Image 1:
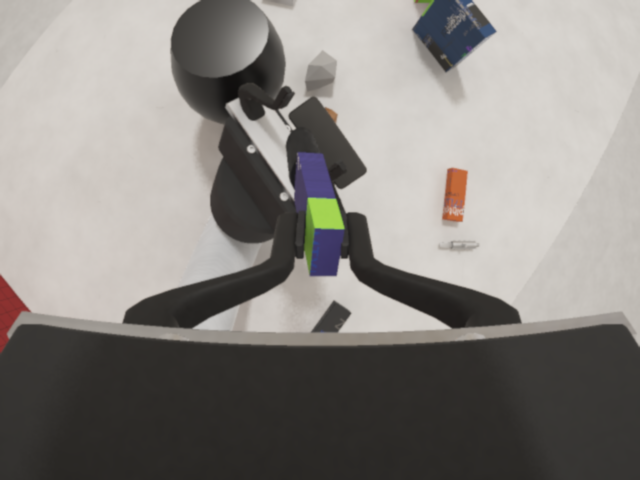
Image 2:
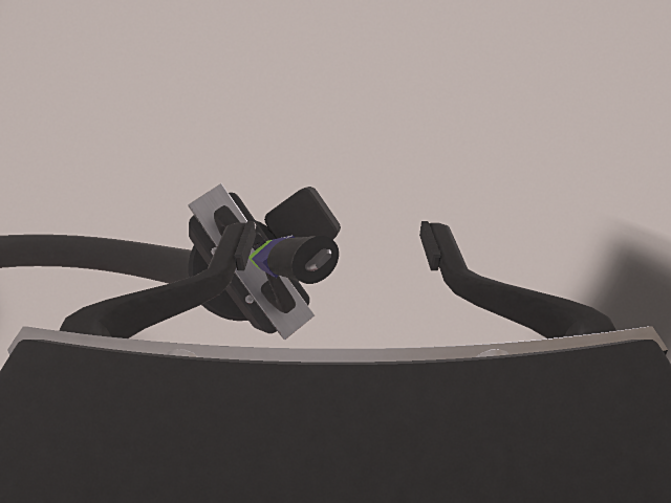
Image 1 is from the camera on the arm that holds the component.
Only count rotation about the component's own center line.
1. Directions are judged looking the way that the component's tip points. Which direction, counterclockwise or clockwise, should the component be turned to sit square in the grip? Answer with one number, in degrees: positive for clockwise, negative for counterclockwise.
-6
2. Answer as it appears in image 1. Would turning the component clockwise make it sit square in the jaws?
no
